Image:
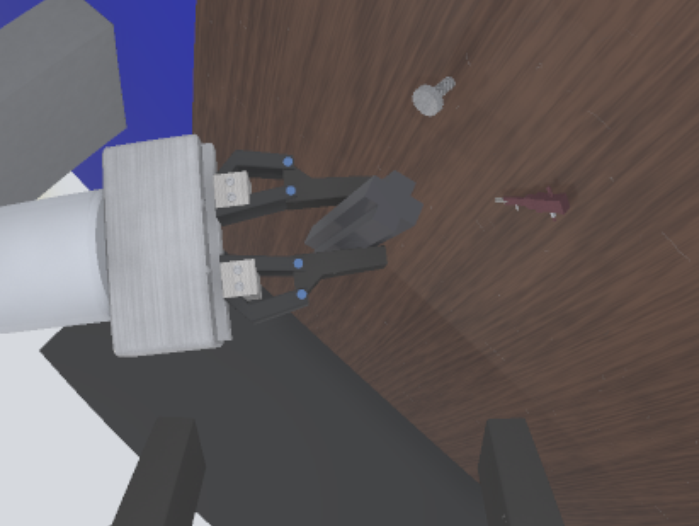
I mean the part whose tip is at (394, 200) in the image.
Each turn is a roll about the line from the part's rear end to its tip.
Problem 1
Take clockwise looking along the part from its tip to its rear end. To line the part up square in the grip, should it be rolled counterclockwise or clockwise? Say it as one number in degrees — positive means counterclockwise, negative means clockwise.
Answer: 32
